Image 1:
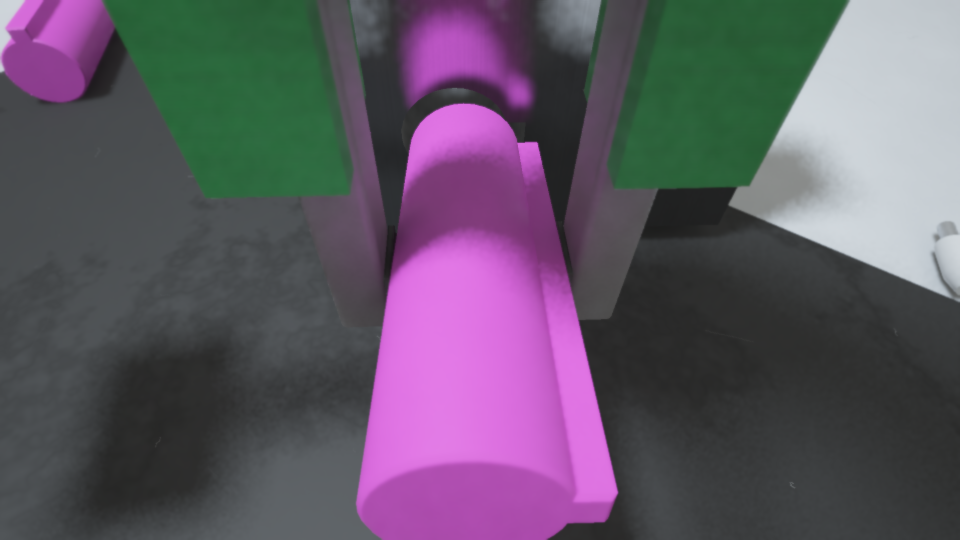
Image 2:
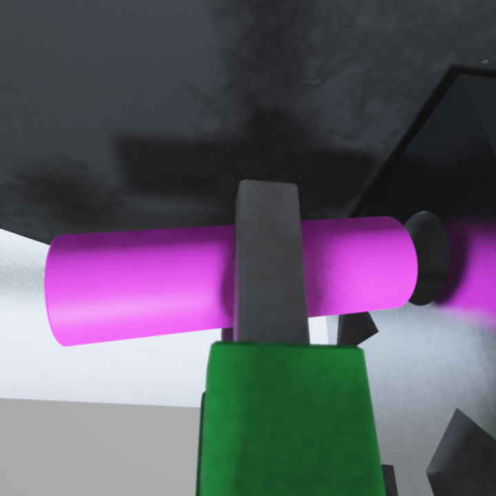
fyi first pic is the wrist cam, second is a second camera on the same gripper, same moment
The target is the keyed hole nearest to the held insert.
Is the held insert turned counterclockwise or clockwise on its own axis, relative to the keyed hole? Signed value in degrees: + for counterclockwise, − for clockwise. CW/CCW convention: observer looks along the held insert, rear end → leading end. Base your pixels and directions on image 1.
0

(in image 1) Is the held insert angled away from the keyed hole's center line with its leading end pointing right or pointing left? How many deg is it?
right, 1 deg

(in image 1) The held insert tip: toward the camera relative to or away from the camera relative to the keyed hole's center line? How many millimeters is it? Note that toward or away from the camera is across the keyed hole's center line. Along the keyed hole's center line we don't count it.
toward, 0.6 mm

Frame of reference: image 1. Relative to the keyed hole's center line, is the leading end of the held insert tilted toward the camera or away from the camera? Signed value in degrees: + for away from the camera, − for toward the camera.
10

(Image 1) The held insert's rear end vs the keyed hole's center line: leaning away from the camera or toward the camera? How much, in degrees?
toward, 10 deg
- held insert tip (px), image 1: (464, 154)
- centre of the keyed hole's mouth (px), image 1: (455, 135)
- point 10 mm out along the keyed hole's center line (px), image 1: (455, 157)
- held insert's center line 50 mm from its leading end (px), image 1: (465, 268)
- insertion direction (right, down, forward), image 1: [-0.05, -0.77, 0.63]
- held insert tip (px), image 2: (388, 261)
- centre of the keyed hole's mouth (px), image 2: (418, 258)
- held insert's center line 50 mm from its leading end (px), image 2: (245, 274)
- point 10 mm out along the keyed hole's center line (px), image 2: (390, 256)
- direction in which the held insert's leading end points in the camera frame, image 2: [0.97, -0.07, 0.21]
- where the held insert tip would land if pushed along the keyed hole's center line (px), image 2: (415, 263)
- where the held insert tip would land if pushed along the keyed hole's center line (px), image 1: (463, 134)
